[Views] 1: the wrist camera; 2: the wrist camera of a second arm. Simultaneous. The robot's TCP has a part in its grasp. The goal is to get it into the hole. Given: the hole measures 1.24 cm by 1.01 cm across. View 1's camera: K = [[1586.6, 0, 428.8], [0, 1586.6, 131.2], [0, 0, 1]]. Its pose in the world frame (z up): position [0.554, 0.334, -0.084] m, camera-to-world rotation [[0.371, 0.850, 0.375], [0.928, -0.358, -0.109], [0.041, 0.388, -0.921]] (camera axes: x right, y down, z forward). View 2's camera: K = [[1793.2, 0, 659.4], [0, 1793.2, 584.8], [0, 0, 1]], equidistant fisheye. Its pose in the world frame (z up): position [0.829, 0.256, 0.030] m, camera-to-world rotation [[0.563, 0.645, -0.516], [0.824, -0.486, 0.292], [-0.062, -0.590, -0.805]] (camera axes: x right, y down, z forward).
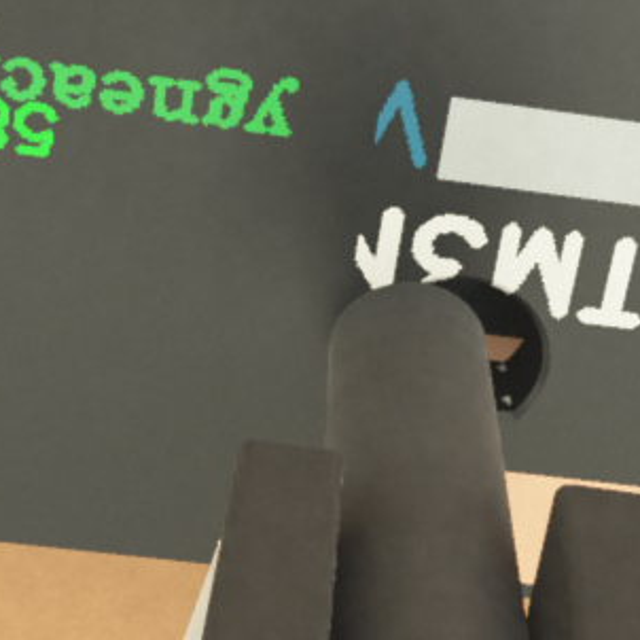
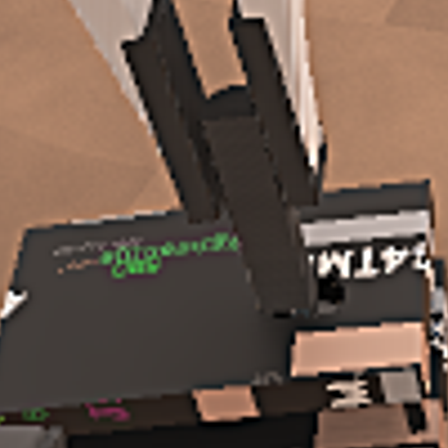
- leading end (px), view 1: (407, 351)
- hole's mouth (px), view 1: (454, 360)
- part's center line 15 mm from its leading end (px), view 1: (414, 480)
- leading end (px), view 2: (288, 298)
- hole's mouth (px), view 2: (307, 298)
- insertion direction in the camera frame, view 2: [0.06, 0.59, 0.81]
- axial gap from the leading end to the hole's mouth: 0 mm
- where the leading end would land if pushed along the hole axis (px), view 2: (288, 298)
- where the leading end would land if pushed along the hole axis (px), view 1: (407, 350)
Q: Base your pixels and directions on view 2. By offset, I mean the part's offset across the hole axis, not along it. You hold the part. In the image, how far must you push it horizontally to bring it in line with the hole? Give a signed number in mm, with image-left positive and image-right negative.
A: -3 mm
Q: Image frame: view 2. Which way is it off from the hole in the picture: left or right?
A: Left
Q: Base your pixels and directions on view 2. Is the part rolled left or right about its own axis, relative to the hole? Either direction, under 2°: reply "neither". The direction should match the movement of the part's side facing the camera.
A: neither
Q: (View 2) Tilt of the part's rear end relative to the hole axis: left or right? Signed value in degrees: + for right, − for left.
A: 0.0
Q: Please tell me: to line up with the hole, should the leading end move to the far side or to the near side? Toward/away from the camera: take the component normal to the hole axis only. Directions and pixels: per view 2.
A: near side
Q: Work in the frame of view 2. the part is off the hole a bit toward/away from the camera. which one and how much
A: away, 1 mm
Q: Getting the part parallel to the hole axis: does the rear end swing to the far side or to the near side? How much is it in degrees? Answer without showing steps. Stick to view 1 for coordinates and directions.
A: 0.0°
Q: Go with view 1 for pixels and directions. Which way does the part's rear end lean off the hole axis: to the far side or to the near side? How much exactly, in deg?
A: 0.0°
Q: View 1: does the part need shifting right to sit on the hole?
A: yes
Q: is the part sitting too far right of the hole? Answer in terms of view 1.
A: no
